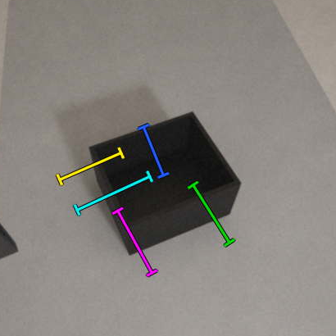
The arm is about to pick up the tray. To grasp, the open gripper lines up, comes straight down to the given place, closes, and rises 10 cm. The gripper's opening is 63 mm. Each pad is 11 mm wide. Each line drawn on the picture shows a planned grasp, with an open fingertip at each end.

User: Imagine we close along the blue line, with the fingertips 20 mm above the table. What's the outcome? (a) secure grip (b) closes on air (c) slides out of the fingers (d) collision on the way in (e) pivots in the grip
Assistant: a
